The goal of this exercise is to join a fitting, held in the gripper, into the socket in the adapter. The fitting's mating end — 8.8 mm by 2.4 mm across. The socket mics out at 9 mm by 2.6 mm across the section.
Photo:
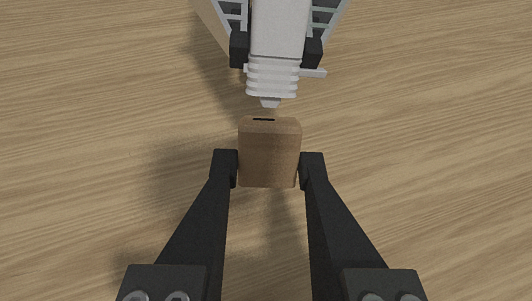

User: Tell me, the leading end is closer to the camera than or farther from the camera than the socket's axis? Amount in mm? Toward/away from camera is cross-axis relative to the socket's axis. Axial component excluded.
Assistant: farther, 5.4 mm
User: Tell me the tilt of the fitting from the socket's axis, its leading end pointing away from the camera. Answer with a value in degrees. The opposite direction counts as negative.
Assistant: 0
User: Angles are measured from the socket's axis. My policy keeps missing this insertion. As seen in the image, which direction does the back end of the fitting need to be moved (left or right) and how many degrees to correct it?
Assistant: Left, 2 degrees
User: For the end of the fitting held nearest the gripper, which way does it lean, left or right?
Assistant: right
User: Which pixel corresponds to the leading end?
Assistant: (269,106)
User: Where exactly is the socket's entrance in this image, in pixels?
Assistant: (263,119)
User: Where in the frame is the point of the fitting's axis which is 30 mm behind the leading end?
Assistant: (277,26)
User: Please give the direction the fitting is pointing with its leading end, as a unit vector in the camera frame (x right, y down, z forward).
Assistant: [-0.09, 0.86, 0.50]
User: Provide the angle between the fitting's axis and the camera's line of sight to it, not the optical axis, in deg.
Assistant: 70 degrees
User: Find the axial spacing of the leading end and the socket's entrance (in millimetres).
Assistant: 3.3 mm
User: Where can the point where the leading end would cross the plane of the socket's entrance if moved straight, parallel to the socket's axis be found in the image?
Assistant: (269,114)
